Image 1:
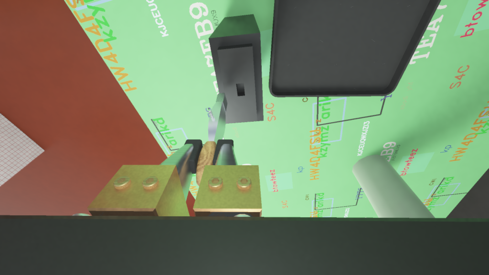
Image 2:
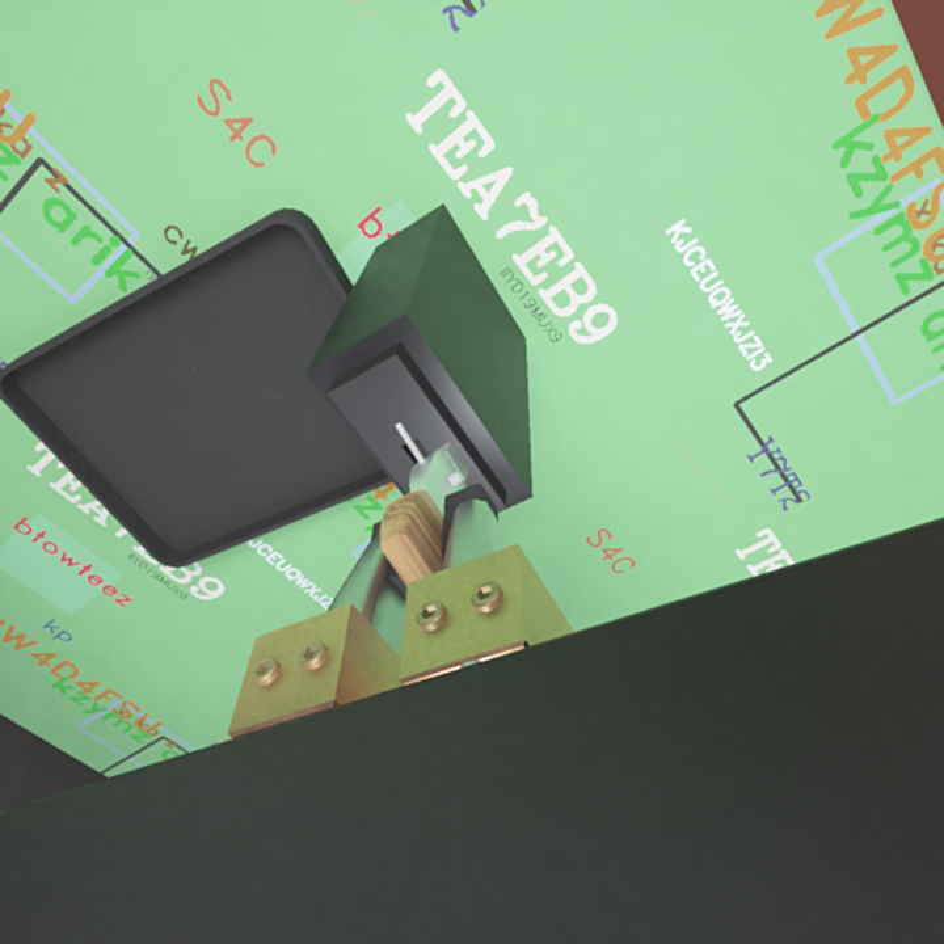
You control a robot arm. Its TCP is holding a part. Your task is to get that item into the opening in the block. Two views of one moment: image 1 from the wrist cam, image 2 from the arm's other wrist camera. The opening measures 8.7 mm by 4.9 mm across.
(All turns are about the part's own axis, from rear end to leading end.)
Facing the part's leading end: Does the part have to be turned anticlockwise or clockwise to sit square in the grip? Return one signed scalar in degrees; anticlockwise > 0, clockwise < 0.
7.1
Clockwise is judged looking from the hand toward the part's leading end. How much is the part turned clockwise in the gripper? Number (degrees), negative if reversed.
-7.1
